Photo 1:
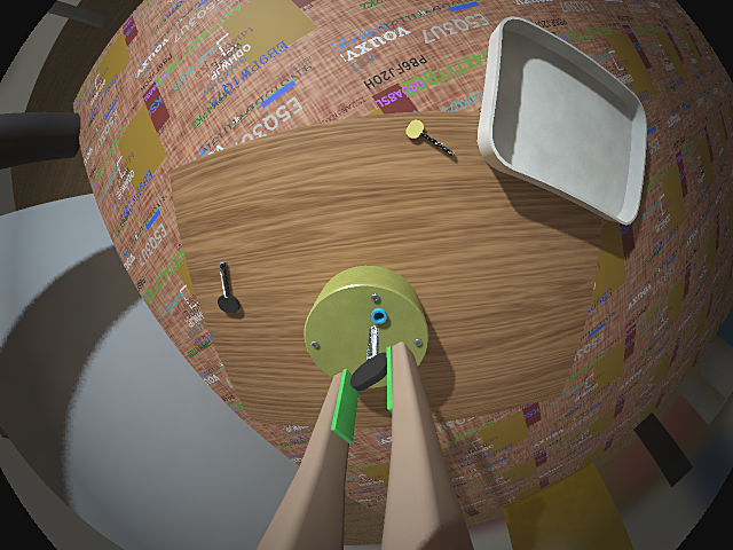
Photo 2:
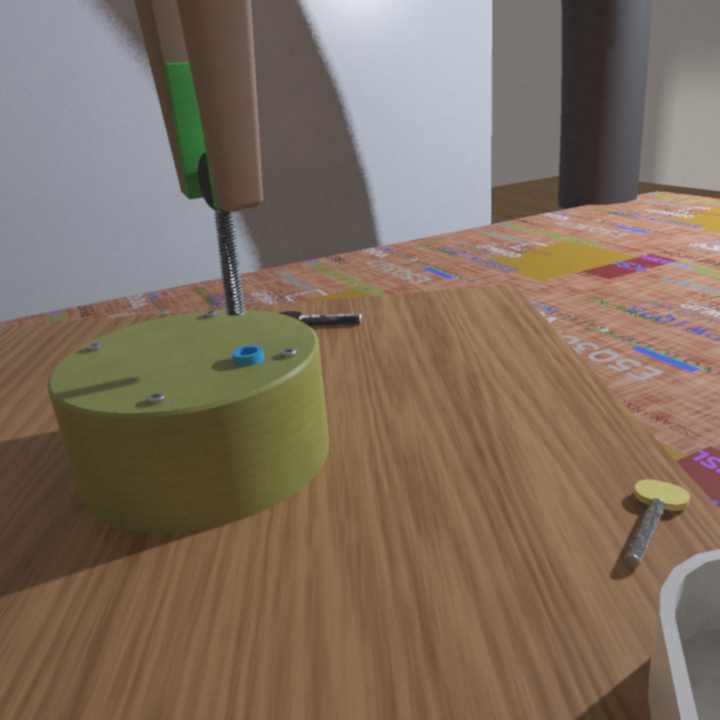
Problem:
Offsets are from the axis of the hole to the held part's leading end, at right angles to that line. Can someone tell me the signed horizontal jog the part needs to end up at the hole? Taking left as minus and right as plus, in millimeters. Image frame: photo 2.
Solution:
+1.8 mm

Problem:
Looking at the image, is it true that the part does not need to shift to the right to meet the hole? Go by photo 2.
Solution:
No

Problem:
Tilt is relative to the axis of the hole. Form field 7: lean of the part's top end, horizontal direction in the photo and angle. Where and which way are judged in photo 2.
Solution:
Right, 2°

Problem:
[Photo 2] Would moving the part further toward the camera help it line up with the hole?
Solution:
Yes

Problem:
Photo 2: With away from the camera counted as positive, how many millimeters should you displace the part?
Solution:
-3.1 mm

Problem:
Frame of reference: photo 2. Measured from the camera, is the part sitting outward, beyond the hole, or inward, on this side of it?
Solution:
Outward
